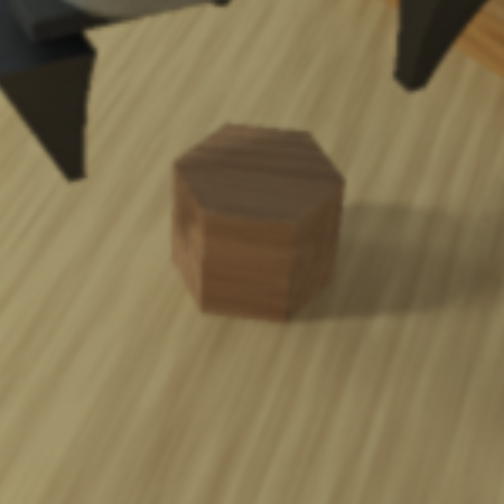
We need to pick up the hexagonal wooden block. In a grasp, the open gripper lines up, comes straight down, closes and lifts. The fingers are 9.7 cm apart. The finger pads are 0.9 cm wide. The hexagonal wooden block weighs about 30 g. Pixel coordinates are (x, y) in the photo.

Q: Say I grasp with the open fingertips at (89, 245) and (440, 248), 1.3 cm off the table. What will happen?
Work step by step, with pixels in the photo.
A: Way in: clear.
The fingers overlap it by 2.2 cm from their tips.
Width at the pads: 4.4 cm
Once gripped, the pads press on it about 10° from head-on.
Weight: about 30 g
Center of mass: (255, 222), 0.6 cm horizontally from the middle of where it's gripped
The pads can hold that.
Answer: It's held firmly, and lifts cleanly.
